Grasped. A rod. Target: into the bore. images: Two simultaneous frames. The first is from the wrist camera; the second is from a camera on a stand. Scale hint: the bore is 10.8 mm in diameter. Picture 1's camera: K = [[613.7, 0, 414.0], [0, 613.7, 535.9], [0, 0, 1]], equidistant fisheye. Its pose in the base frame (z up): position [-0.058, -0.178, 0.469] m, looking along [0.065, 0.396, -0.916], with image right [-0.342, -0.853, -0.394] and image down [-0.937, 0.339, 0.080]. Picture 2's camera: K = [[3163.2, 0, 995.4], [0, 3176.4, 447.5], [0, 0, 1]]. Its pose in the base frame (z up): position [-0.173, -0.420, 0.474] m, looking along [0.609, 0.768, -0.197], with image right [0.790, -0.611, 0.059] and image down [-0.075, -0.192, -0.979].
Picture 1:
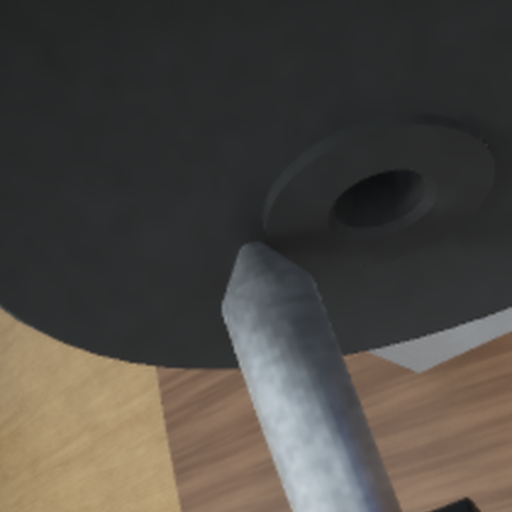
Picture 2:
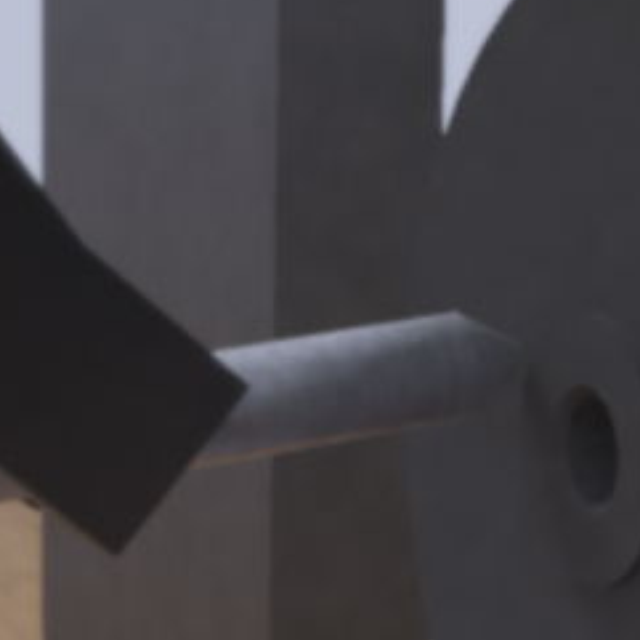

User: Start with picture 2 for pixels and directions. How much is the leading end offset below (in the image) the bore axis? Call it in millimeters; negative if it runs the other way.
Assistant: -9.7
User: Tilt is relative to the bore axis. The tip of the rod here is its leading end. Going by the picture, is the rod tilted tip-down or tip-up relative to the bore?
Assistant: tip-up
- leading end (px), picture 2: [517, 355]
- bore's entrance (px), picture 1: [383, 206]
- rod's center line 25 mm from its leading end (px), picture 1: [327, 459]
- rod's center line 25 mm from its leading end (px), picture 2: [280, 396]
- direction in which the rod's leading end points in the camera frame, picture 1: [-0.36, -0.93, -0.04]
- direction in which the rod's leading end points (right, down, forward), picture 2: [0.81, -0.17, 0.56]
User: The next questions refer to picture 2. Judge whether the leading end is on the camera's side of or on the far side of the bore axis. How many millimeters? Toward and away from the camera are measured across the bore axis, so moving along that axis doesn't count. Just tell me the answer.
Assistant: far side, 11.6 mm
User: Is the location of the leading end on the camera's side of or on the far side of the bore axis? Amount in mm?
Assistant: far side, 11.6 mm
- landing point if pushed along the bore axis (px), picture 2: [520, 355]
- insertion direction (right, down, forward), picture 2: [0.80, -0.07, 0.59]
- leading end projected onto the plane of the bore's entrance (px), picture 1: [250, 246]
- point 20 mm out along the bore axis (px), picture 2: [394, 466]
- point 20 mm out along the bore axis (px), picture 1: [445, 362]
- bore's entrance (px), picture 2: [585, 450]
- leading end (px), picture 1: [251, 248]
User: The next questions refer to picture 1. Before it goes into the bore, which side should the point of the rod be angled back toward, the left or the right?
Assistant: It should be angled back toward the right.
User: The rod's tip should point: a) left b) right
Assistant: b
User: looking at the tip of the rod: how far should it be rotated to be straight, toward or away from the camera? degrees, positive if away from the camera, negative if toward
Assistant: +6°
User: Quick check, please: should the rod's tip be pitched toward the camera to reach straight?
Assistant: No
